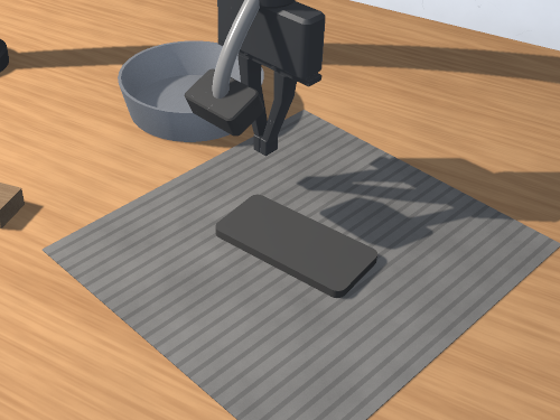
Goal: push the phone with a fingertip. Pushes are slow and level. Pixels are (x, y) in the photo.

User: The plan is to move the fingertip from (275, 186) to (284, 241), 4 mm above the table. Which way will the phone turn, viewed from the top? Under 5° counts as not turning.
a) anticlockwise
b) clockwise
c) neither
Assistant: a
